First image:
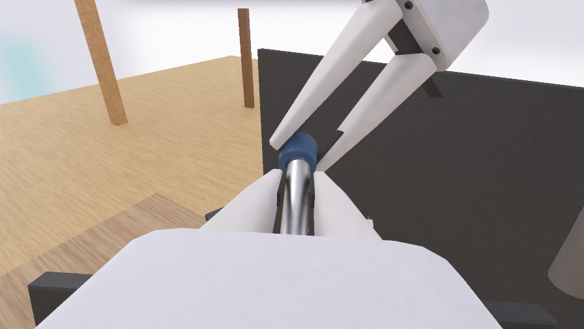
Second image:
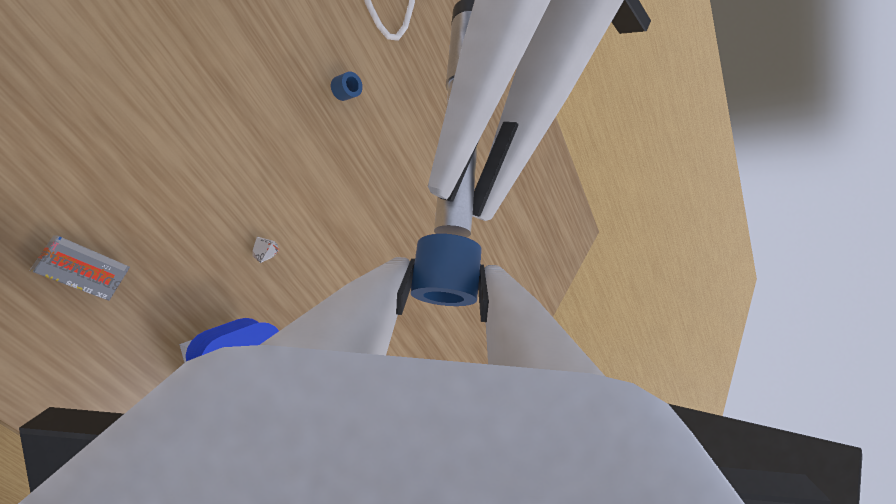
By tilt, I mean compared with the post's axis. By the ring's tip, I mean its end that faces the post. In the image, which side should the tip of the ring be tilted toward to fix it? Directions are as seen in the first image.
Right
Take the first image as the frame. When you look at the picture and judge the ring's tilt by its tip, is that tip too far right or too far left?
The tip is too far left.
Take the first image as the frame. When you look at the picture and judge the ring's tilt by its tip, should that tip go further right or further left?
The tip should go further right.
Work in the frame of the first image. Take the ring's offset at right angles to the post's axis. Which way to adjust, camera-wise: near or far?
Near.
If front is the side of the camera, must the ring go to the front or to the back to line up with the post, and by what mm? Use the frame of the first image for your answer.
To the front, 2 mm.
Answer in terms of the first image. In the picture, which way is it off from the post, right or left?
left
